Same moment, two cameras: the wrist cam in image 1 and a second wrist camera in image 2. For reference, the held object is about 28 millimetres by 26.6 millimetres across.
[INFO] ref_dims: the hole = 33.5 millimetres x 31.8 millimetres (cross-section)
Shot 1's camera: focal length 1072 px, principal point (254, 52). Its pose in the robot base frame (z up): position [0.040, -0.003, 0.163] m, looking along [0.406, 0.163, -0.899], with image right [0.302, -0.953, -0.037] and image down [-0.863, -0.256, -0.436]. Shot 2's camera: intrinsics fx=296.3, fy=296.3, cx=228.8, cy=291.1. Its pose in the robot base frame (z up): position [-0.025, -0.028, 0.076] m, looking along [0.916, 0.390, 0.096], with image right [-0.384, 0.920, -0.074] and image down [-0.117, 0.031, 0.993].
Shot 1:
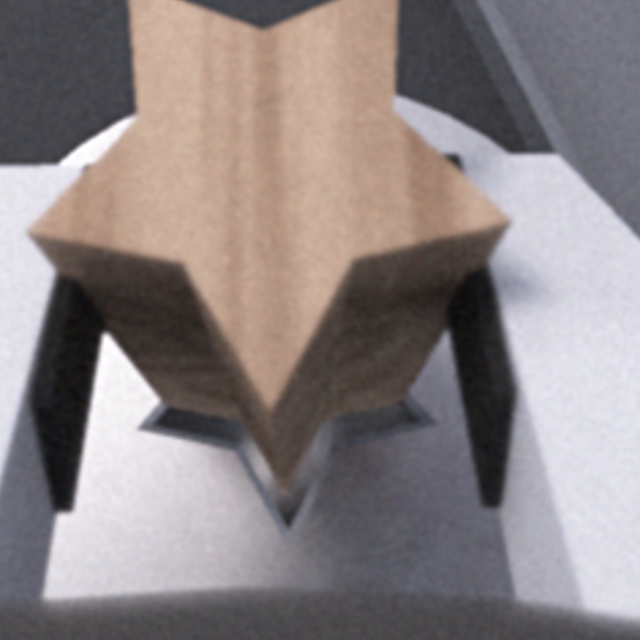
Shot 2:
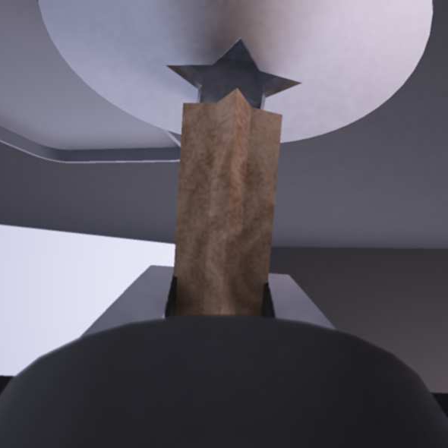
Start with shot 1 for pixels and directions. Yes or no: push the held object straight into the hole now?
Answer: Yes. It's lined up and straight, so slide it straight in.
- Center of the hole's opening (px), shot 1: (285, 376)
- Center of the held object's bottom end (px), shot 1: (282, 362)
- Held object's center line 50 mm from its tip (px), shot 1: (273, 247)
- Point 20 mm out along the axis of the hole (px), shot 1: (283, 346)
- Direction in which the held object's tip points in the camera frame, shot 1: [0.04, 0.44, 0.90]
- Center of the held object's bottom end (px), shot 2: (232, 116)
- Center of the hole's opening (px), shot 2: (233, 87)
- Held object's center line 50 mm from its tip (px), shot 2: (219, 285)
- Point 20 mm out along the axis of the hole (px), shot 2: (228, 158)
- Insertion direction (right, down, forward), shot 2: [0.07, -0.99, -0.10]
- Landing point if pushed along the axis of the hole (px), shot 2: (234, 88)
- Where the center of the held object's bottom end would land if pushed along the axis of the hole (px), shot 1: (283, 373)
